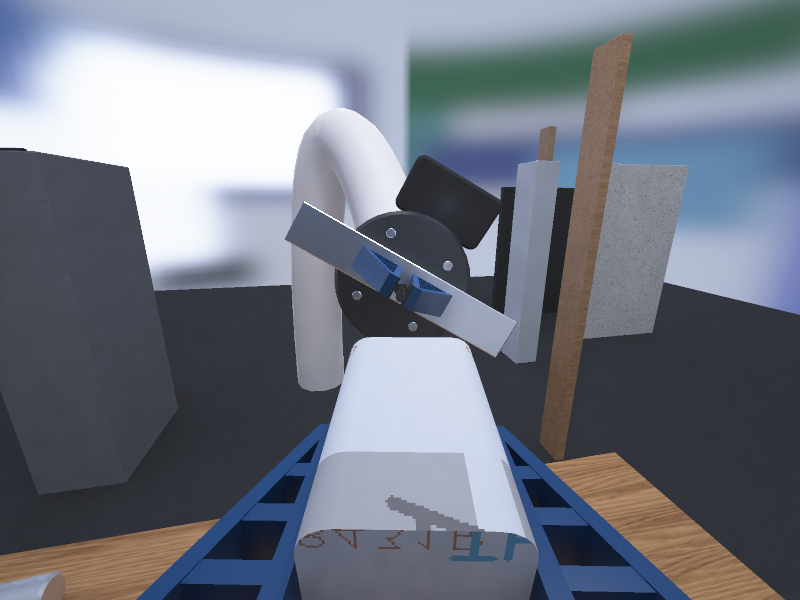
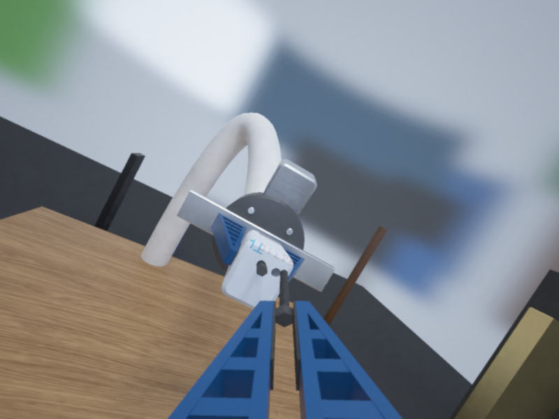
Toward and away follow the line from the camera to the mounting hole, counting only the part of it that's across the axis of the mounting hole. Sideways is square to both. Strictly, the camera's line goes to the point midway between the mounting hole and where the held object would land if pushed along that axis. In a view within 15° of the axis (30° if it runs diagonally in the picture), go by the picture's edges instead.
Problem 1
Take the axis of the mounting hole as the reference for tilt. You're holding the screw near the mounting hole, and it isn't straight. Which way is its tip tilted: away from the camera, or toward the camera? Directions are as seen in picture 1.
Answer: toward
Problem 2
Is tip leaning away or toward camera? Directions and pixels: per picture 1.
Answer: toward
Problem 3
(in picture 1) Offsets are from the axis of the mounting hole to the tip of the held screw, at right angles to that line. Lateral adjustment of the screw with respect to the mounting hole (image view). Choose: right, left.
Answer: Left
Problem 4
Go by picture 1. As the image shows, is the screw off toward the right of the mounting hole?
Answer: Yes
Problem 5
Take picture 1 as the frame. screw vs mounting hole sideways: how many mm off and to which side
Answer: 3.1 mm, right
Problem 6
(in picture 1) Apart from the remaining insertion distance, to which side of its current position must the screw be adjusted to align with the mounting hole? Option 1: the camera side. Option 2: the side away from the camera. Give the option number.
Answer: 2
